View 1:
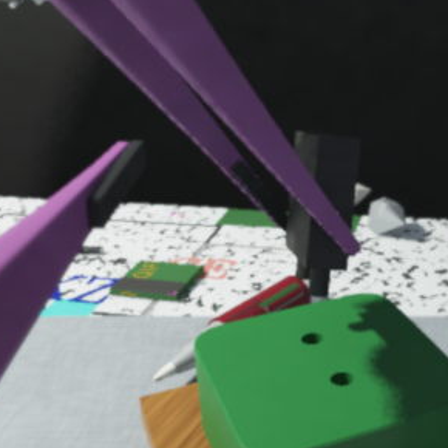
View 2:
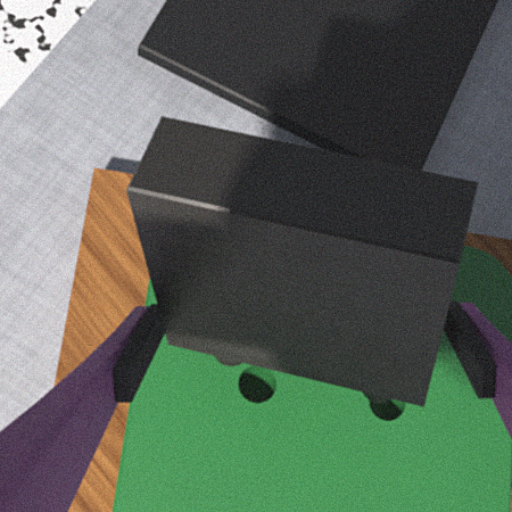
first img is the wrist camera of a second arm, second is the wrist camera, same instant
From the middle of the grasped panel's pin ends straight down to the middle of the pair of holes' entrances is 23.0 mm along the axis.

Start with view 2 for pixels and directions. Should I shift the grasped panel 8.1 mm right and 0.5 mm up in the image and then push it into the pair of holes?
Not yet. Tilt the grasped panel's rear end 11° right and 15° down in the image, pivoting on its leading end. Turn it 11° counterclockwise, as seen from its rear end. Then make that move, and push it straight in.
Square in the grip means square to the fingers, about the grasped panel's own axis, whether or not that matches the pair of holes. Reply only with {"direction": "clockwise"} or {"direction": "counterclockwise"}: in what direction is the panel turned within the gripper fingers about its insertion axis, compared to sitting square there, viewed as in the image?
{"direction": "clockwise"}
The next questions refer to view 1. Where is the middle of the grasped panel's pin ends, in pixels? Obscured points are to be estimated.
(310, 286)
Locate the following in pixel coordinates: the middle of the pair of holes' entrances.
(326, 357)
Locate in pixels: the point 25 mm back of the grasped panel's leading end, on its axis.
(318, 212)
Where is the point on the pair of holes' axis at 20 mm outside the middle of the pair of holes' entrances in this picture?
(323, 304)
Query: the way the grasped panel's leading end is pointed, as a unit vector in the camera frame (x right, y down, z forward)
[-0.10, 0.99, 0.03]
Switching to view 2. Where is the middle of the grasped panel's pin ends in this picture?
(304, 369)
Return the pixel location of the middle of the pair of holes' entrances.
(323, 393)
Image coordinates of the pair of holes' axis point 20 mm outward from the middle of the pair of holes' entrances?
(345, 372)
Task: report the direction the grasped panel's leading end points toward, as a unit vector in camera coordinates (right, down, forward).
[0.00, 0.51, 0.86]
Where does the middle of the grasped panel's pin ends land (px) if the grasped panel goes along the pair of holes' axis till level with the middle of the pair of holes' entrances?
(283, 394)
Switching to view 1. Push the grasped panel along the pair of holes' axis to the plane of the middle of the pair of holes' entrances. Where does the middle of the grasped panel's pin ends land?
(314, 347)
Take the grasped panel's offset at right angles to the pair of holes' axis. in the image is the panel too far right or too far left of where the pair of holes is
too far left
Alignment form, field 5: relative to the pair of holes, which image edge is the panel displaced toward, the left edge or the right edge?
Left edge
